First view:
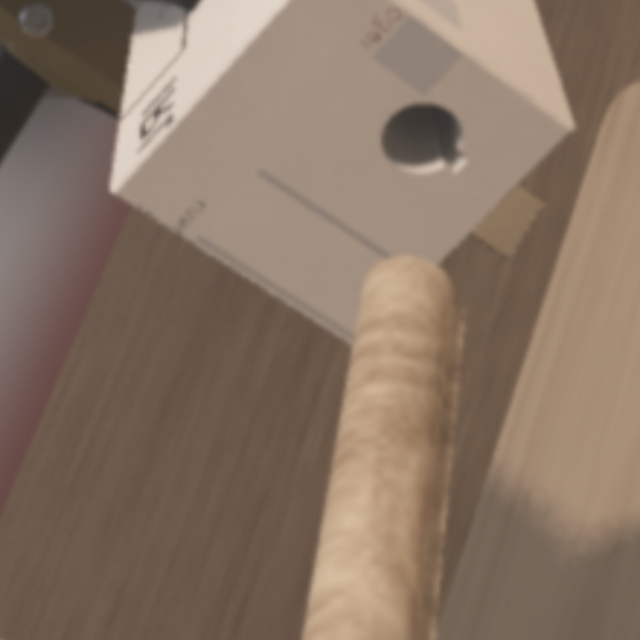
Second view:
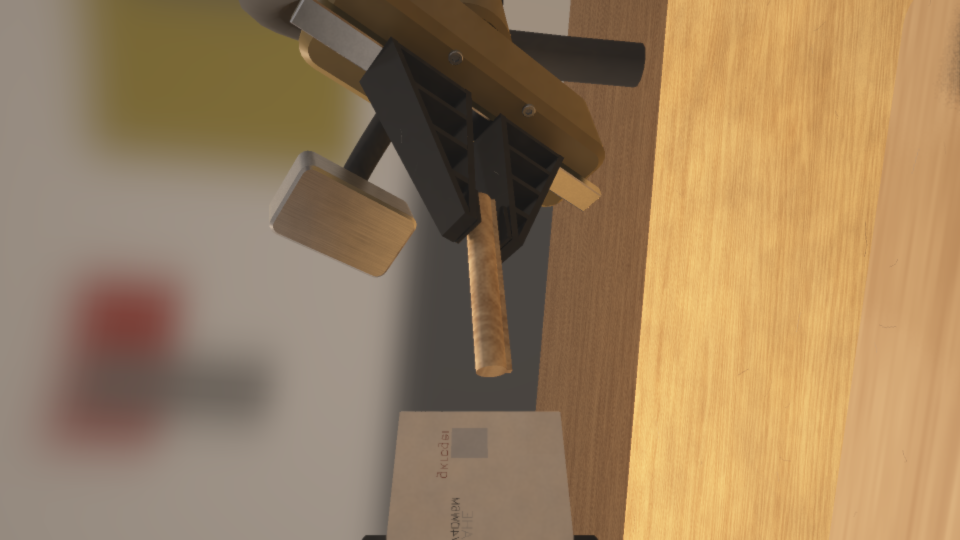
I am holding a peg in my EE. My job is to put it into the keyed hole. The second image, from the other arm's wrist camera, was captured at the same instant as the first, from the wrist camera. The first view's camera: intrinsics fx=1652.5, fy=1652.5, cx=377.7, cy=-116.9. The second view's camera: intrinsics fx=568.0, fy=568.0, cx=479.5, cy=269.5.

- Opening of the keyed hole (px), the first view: (422, 138)
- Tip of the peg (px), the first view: (408, 290)
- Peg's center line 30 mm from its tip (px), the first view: (367, 584)
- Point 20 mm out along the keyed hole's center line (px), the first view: (442, 259)
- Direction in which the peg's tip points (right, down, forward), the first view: [0.11, -0.49, 0.86]
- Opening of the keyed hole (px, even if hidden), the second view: (499, 461)
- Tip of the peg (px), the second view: (491, 371)
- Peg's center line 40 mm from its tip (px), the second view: (480, 241)
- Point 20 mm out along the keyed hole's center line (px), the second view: (497, 386)
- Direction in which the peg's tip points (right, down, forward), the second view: [0.07, 0.85, -0.52]
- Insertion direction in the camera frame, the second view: [0.00, 0.74, -0.68]
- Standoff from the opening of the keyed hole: 22.4 mm
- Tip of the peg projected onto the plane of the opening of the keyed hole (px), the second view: (492, 455)
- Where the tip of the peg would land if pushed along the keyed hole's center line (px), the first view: (390, 151)
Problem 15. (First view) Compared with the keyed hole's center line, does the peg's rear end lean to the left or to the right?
Left
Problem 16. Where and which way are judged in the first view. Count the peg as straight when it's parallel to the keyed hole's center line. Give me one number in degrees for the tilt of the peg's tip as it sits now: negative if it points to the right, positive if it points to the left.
-11°
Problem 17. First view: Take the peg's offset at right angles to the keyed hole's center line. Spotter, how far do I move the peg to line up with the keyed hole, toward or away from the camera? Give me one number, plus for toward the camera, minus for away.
+0.9 mm
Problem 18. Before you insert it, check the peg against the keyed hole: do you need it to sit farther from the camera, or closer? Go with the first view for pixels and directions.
Closer
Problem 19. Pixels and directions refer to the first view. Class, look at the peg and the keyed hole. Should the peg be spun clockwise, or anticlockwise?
clockwise
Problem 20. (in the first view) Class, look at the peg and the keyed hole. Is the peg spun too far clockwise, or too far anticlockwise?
anticlockwise
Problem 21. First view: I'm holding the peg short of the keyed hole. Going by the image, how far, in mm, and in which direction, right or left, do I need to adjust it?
3.3 mm, right
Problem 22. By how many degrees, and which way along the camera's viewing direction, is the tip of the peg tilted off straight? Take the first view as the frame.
5° toward the camera
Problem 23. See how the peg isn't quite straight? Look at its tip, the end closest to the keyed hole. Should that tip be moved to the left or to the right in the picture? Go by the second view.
Left
